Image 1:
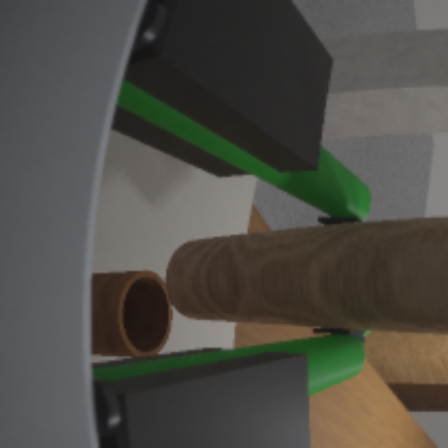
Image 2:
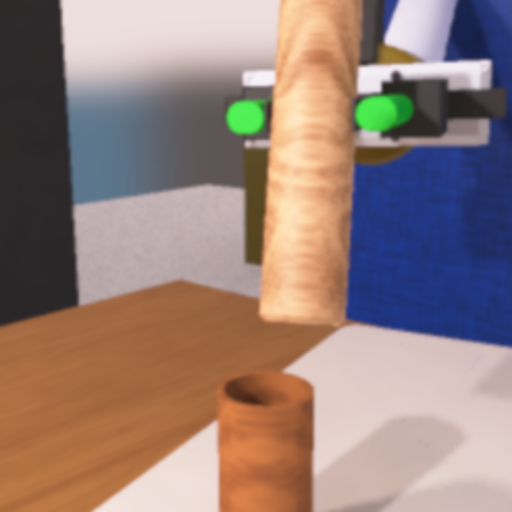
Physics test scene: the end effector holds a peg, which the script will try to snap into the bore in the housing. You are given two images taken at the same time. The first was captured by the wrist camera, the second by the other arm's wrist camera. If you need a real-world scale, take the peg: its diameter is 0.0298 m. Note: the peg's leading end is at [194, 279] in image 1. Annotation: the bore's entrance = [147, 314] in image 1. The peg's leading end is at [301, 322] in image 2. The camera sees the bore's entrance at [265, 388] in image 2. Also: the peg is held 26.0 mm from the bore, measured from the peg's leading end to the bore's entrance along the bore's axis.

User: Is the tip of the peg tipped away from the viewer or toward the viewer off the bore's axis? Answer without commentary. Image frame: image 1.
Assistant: away
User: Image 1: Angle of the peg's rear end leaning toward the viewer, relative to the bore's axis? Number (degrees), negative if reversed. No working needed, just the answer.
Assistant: +19
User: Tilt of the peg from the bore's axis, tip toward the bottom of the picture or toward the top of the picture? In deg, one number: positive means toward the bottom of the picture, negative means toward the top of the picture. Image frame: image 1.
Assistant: -1
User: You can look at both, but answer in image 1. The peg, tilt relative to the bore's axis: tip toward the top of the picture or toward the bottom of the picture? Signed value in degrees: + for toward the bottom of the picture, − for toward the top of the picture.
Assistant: -1
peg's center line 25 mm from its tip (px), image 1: [233, 278]
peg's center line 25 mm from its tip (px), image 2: [305, 251]
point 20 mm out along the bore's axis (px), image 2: [265, 336]
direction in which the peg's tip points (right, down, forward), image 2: [-0.07, 0.99, -0.09]
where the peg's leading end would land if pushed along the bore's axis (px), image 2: [301, 392]
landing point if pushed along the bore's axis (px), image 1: [147, 281]
